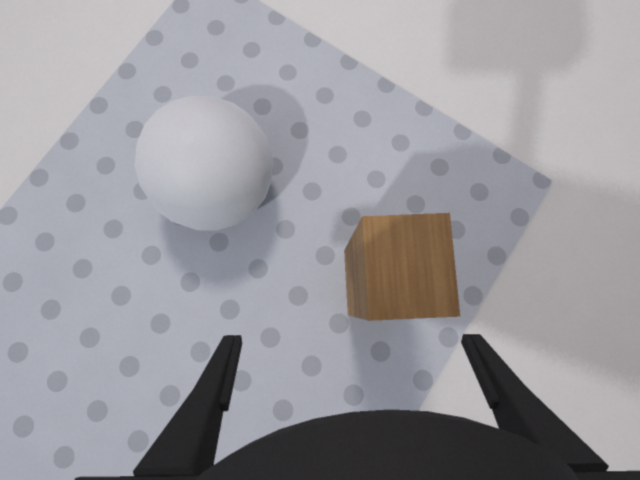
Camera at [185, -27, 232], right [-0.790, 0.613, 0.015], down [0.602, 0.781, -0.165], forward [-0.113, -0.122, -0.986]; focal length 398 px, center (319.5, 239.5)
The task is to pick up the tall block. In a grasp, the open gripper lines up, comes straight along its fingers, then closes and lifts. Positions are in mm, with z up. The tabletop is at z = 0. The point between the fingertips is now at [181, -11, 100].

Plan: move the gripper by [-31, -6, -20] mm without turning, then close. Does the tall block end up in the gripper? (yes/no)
yes

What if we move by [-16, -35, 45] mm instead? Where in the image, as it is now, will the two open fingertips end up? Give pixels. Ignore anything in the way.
[173, 186] and [485, 186]

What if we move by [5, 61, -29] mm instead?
[342, 473] and [530, 471]

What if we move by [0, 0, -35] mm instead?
[258, 332] and [430, 331]
